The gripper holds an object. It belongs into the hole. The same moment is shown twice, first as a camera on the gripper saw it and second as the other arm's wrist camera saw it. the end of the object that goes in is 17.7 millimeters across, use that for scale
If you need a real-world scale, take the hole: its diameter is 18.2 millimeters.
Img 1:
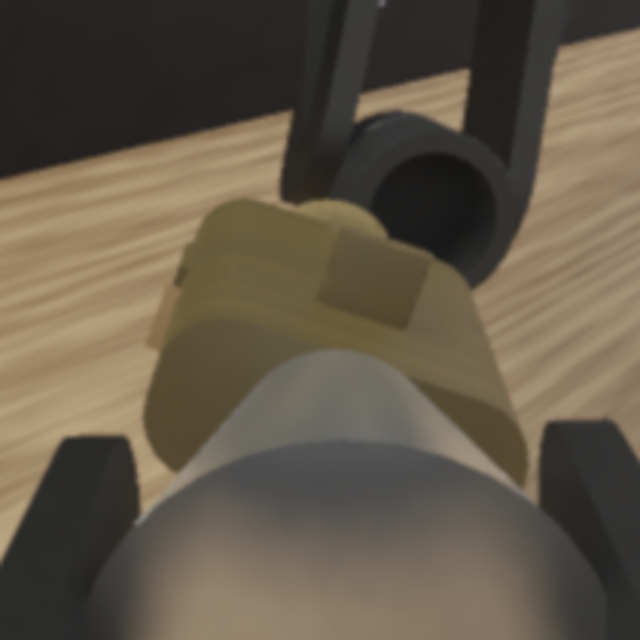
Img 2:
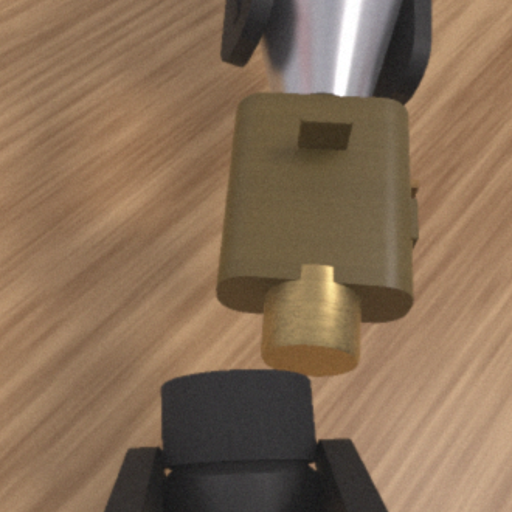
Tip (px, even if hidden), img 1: [327, 262]
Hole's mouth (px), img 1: [433, 217]
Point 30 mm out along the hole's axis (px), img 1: [503, 269]
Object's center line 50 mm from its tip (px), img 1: [334, 423]
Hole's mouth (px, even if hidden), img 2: [235, 383]
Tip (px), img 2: [309, 361]
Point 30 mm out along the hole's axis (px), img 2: [226, 215]
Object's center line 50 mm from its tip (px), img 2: [319, 136]
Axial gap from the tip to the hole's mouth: 5 mm
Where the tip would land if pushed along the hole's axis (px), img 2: [311, 389]
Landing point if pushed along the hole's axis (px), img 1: [320, 254]
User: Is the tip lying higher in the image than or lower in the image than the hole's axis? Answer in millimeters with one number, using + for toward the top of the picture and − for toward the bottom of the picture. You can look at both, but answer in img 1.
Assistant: -5
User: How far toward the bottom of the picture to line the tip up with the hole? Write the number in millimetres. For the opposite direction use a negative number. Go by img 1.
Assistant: -5
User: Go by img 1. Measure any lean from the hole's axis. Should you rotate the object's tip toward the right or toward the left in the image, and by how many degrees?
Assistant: Toward the left, 10°
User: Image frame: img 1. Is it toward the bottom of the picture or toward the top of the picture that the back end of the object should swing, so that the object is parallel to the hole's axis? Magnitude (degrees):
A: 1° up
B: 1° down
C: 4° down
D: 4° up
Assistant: D
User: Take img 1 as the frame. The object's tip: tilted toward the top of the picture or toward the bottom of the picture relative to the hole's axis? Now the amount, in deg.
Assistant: Up, 4°
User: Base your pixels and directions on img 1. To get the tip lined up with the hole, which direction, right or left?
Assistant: Right
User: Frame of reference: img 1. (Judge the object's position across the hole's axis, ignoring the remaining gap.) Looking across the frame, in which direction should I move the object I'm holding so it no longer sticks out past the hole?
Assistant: To the right.
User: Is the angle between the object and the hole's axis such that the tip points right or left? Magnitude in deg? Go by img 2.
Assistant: Left, 8°
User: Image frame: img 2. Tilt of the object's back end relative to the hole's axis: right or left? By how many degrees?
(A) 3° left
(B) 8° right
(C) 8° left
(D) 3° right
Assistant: B
